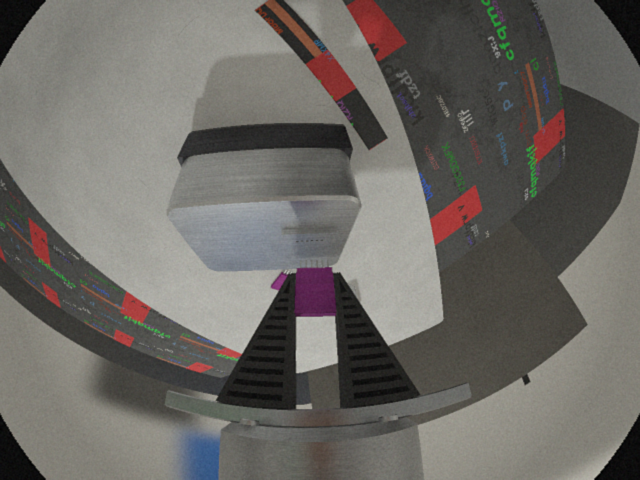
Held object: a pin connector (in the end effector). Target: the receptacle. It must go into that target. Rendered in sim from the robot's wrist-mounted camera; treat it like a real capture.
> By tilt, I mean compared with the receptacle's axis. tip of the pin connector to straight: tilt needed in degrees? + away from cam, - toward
-18°
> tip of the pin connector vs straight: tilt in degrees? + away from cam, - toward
+18°
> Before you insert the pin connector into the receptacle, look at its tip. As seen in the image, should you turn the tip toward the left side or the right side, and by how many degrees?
The left side, 4 degrees
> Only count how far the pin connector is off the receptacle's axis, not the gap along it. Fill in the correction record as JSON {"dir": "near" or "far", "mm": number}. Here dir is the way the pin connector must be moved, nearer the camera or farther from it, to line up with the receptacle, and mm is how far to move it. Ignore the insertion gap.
{"dir": "far", "mm": 2.1}
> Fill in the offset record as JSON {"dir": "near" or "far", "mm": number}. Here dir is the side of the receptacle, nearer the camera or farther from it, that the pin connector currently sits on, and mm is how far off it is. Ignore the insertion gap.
{"dir": "near", "mm": 2.1}
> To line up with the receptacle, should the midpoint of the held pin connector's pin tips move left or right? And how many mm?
1.3 mm left
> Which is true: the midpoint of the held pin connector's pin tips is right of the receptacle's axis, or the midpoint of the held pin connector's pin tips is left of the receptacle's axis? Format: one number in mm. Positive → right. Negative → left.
1.3
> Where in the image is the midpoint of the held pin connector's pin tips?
(314, 260)
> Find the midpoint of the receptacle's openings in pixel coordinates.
(309, 241)
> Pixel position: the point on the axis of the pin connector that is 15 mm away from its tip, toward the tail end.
(314, 286)
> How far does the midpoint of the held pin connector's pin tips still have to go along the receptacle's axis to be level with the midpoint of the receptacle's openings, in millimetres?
11.8 mm
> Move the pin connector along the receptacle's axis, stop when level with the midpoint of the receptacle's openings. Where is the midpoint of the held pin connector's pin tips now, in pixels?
(311, 238)
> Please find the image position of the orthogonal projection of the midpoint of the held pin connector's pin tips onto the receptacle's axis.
(311, 262)
